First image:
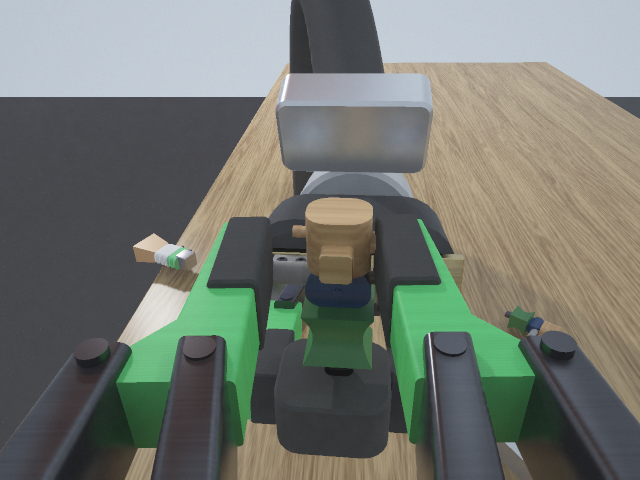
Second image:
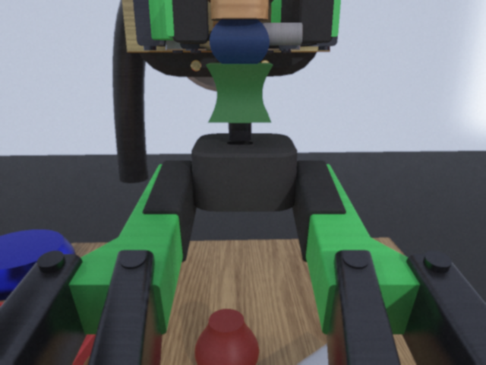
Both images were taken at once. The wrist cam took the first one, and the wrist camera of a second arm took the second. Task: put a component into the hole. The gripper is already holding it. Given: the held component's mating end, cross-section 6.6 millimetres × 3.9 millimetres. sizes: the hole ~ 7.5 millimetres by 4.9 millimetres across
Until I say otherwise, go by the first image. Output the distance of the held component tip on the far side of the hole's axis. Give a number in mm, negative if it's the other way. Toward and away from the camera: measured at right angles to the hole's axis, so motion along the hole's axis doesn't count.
0
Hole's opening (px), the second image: (240, 142)
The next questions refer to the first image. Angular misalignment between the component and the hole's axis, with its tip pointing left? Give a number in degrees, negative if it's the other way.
0
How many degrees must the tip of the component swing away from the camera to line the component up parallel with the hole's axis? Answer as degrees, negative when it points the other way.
0
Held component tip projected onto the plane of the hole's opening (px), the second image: (240, 143)
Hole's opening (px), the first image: (339, 369)
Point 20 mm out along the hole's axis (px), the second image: (239, 69)
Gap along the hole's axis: 1 mm
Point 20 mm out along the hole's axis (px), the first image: (339, 306)
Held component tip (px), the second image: (240, 139)
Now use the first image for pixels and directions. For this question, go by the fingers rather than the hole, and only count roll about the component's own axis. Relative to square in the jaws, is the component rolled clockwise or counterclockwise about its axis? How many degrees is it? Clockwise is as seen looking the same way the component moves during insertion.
Clockwise, 6°
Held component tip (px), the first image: (338, 364)
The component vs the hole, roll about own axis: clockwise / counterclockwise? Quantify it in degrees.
0°
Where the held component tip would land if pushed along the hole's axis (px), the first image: (338, 368)
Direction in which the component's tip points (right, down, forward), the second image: [0.00, 0.94, 0.35]
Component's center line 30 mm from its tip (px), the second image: (239, 24)
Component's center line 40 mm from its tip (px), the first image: (339, 227)
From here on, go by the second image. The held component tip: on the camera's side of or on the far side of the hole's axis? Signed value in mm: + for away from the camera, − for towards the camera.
0
